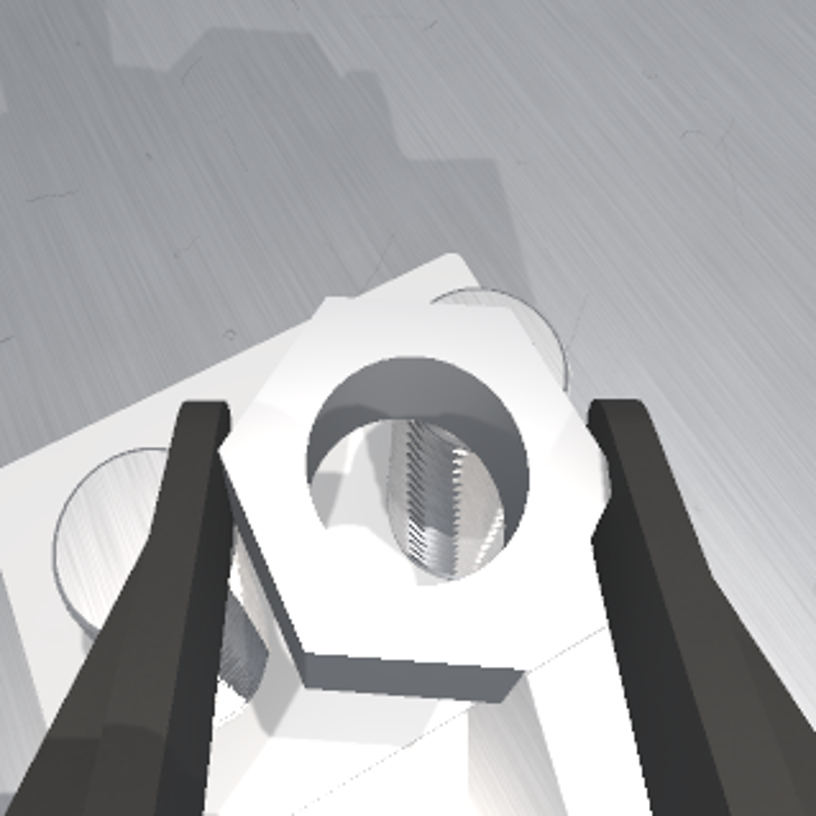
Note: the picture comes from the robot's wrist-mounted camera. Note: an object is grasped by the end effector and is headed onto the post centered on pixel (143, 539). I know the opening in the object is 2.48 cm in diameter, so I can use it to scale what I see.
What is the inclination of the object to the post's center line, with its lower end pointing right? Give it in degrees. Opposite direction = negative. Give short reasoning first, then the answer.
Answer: Lower end at (404, 518)
20 mm back along its center line: (416, 465)
If it were straight, that would be at (410, 466)
The difference has a component of 6.7 px right
At about 8.94 px/mm, that's 6.7 / 8.94 = 0.7 mm
Its back end leans asin(0.7 / 20) = 2° that way, so its lower end points left
Answer: -2
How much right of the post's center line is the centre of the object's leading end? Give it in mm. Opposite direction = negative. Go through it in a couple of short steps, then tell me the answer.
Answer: Lower end at (404, 518), post at (143, 539)
Gap along the axis ≈ 0.9 mm
Pushed straight on, it lands at (404, 520)
Its miss has a component of 260.1 px right
Scale that way ≈ 8.07 px/mm
Offset = 260.1 / 8.07 = 32.2 mm
Answer: 32.2
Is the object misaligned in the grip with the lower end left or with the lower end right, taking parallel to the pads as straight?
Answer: Left
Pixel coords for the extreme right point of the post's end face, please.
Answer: (228, 517)
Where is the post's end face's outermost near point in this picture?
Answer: (155, 634)
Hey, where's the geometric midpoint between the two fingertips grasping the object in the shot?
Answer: (407, 436)
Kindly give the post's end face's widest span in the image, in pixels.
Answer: 191 px
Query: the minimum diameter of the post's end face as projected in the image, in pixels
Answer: 169 px
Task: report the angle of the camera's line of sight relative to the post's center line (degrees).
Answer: 17°
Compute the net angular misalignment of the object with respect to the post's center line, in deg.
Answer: 2°
